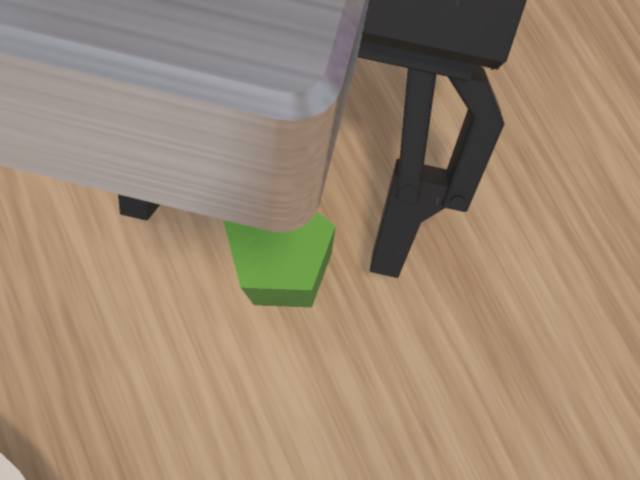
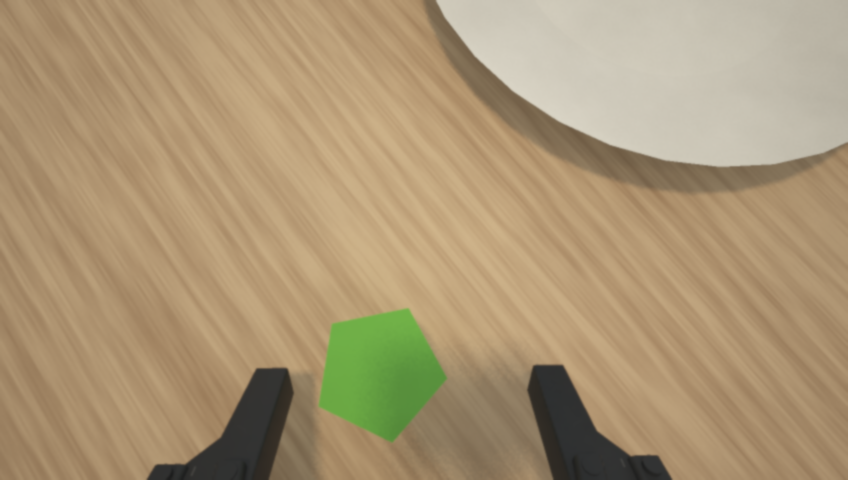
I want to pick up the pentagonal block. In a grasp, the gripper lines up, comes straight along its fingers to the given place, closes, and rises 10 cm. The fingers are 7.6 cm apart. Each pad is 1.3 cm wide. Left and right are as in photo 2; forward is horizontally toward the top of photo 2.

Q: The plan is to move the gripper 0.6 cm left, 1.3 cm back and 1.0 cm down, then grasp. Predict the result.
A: A finger catches its edge, and pushes it aside.

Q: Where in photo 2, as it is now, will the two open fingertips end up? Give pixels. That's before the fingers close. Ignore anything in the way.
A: [279, 418] and [506, 414]
